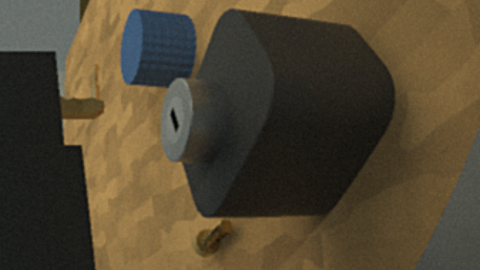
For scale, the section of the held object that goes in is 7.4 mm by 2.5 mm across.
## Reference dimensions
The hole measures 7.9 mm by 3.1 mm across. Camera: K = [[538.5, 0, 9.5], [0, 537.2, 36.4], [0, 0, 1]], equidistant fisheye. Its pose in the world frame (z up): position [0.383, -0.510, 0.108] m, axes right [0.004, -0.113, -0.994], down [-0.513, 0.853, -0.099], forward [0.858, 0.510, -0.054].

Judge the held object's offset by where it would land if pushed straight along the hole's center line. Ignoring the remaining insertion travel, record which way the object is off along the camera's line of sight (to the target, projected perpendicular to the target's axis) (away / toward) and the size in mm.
Away, 2.5 mm

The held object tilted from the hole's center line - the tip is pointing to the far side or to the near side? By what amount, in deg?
Near side, 4.0°

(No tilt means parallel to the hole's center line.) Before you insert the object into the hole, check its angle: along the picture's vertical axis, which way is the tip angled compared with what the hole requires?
Up

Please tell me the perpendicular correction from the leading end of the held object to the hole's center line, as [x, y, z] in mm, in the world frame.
[-3.3, 0.2, 0.0]

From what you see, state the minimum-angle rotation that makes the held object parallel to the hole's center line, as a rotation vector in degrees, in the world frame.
[6, 0, 0]

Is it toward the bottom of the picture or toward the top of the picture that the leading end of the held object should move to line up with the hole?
Down

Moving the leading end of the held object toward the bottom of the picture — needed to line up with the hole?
Yes

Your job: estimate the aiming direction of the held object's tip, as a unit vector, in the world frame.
[-0.01, -0.11, -0.99]
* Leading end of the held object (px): [103, 106]
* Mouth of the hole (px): [174, 119]
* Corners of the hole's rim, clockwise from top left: [173, 106], [179, 125], [176, 133], [170, 114]
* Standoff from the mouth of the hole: 20.4 mm
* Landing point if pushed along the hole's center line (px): [172, 112]
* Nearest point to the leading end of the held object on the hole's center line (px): [105, 115]
